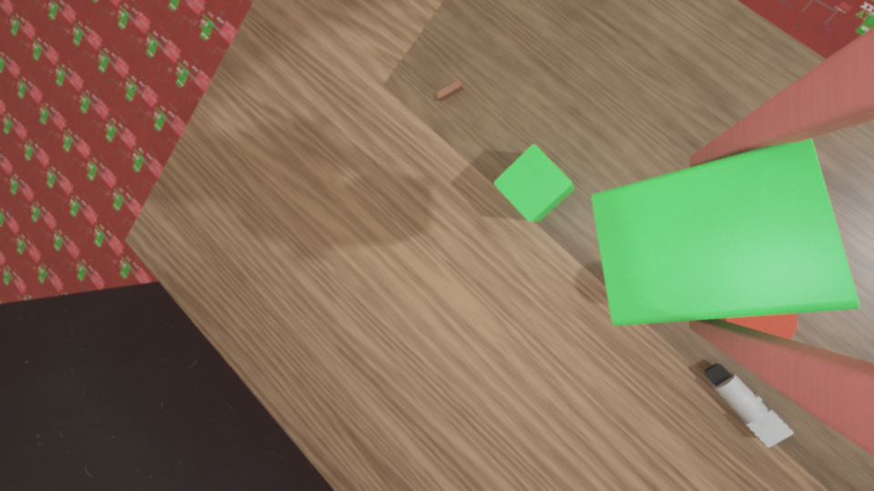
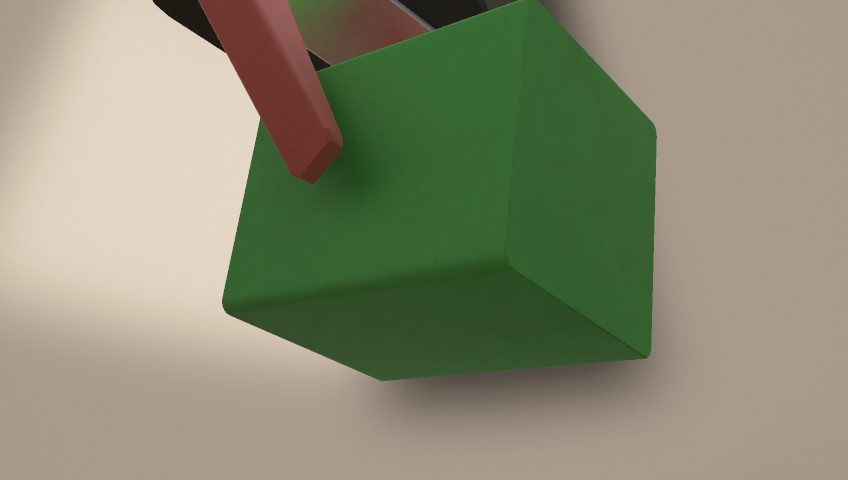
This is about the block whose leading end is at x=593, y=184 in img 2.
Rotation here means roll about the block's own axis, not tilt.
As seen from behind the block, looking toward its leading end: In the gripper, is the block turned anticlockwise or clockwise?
clockwise
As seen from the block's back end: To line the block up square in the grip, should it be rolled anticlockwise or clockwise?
anticlockwise
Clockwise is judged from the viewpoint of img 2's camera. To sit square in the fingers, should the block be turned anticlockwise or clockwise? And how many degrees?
6.4° clockwise
